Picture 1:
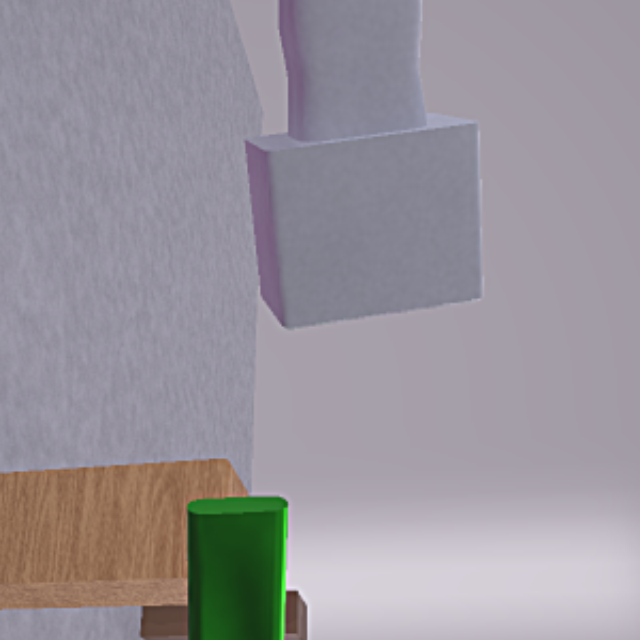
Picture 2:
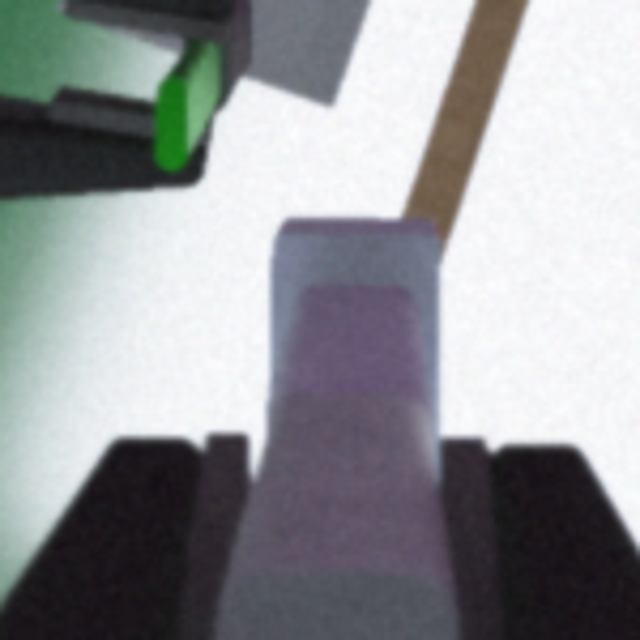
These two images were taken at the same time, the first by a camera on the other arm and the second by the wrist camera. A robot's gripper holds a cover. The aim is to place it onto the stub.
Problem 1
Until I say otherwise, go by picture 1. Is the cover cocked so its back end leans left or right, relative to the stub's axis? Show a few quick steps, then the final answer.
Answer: Leading end at [366, 298]
20 mm back along its center line: [352, 92]
If it were straight, that would be at [378, 91]
The difference has a component of 25.8 px left
At about 10.74 px/mm, that's 25.8 / 10.74 = 2.4 mm
Its back end leans asin(2.4 / 20) = 7° that way, so its leading end points right
So: Left

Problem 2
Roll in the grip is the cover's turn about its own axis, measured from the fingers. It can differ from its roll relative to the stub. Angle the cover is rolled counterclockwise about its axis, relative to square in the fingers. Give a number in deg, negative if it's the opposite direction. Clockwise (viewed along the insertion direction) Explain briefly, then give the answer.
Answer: Across its leading end, its midline runs from [270, 313] to [460, 284]
Square in the fingers, that would run from [270, 313] to [460, 284]
So it's rolled about 0°
So: 0

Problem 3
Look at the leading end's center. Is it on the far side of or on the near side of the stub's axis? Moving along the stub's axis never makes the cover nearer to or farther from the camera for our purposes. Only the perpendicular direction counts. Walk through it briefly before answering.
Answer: Leading end at [366, 298], stub at [237, 504]
Gap along the axis ≈ 13.5 mm
Pushed straight on, it lands at [359, 423]
Its miss has a component of 85.2 px to the far side
Scale that way ≈ 4.07 px/mm
Offset = 85.2 / 4.07 = 20.9 mm
So: Far side

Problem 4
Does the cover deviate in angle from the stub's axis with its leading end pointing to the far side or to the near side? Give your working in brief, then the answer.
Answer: If it were straight, the cover would be seen about 76° from end-on
It's seen about 75° from end-on
Its back end leans 76 - 75 = 1° to the near side, so its leading end points to the far side
So: Far side

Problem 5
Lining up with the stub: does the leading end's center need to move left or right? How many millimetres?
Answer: Left, 11.2 mm

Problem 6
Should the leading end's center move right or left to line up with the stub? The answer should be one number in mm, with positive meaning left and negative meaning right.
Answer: 11.2
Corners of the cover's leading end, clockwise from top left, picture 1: [259, 296], [437, 270], [486, 301], [284, 331]
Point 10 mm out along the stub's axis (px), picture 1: [239, 396]
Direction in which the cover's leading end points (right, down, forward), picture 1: [0.12, 0.93, 0.35]
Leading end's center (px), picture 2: [356, 330]
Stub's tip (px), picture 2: [171, 123]
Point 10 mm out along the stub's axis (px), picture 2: [160, 142]
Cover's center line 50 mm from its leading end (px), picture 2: [350, 449]
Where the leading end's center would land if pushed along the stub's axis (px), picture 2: [357, 290]

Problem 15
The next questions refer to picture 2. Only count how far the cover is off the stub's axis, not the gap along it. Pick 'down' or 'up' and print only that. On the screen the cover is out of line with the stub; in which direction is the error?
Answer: down

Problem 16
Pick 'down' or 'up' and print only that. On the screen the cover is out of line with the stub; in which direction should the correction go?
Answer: up
